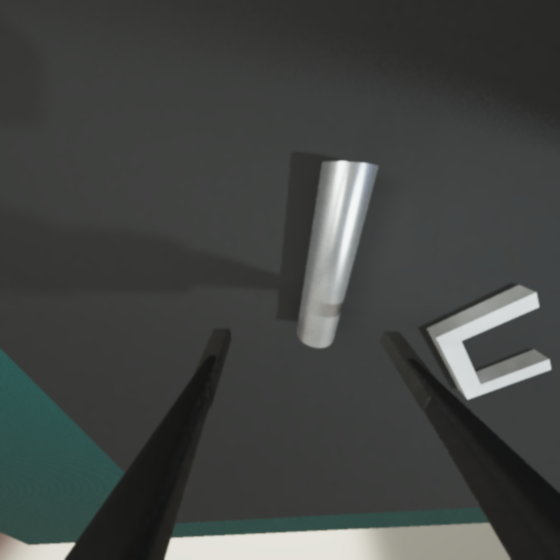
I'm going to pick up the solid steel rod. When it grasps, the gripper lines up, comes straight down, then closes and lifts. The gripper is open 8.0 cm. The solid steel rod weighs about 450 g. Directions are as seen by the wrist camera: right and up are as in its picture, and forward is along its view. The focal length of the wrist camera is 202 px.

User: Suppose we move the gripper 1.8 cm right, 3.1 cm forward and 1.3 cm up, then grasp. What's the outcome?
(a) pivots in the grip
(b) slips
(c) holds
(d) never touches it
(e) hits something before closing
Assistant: c
